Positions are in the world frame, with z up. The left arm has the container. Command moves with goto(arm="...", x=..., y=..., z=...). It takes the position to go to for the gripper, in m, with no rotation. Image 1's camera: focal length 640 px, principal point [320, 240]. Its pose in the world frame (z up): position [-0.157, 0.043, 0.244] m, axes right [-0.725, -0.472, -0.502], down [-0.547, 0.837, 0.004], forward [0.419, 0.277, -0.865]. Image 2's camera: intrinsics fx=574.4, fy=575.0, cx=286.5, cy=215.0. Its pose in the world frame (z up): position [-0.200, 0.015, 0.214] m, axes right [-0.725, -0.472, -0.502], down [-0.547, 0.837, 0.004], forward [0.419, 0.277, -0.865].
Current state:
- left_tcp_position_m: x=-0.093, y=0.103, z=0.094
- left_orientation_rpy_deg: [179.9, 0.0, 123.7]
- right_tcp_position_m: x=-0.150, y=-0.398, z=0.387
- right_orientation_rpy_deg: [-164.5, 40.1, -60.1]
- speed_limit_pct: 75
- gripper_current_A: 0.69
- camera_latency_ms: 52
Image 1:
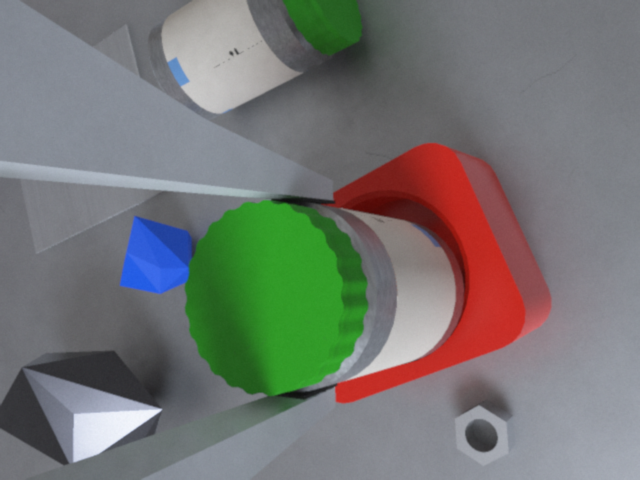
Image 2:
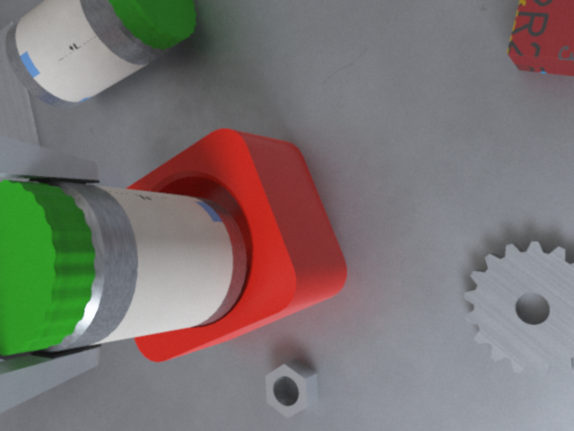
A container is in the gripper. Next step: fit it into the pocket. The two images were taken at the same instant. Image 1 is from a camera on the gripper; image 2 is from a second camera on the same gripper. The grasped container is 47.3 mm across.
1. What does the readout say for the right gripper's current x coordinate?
-0.150
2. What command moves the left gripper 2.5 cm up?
goto(arm="left", x=-0.093, y=0.103, z=0.119)
